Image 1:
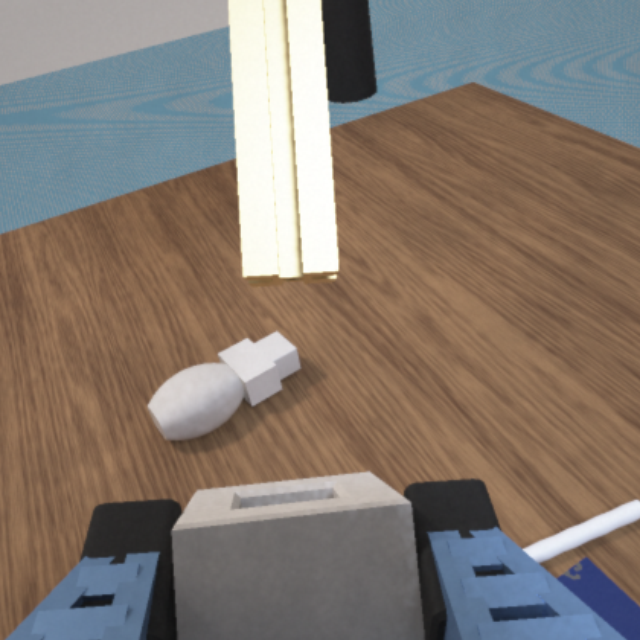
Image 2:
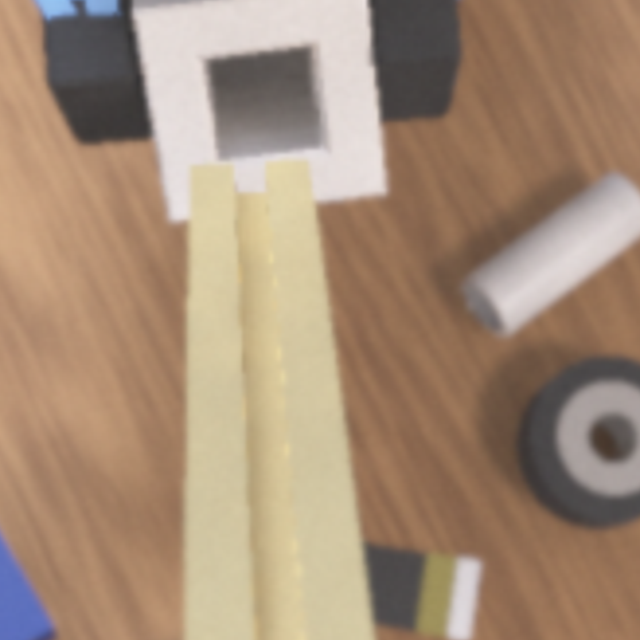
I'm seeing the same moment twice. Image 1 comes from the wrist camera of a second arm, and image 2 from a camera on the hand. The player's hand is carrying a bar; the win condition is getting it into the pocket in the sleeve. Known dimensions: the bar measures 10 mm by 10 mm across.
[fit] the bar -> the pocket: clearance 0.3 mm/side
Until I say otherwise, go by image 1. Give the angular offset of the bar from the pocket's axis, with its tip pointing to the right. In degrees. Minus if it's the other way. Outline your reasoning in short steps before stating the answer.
Tip at (292, 279)
30 mm back along its center line: (276, 24)
If it were straight, that would be at (271, 28)
The difference has a component of 5.3 px to the right
At about 8.56 px/mm, that's 5.3 / 8.56 = 0.6 mm
Its rear end leans asin(0.6 / 30) = 1° that way, so its tip points to the left
=> -1

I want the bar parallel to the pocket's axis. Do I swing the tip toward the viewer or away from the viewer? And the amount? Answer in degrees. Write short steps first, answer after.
If it were straight, the bar would be seen about 99° from end-on
It's seen about 97° from end-on
Its rear end leans 99 - 97 = 2° toward the viewer, so its tip points away from the viewer
=> 2 degrees toward

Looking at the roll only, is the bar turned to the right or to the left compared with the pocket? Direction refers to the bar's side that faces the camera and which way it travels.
left
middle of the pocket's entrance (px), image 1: (288, 493)
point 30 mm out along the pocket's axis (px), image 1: (267, 222)
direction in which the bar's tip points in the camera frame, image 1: [0.07, 0.99, -0.10]
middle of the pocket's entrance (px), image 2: (264, 107)
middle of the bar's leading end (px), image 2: (252, 216)
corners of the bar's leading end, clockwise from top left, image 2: (189, 164), (308, 158), (313, 266), (198, 272)
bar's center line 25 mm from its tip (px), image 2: (261, 359)
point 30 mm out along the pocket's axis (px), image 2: (284, 251)
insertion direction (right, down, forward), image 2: [-0.11, -0.56, 0.82]
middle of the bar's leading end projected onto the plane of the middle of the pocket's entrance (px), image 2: (240, 108)
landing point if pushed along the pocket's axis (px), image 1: (309, 491)
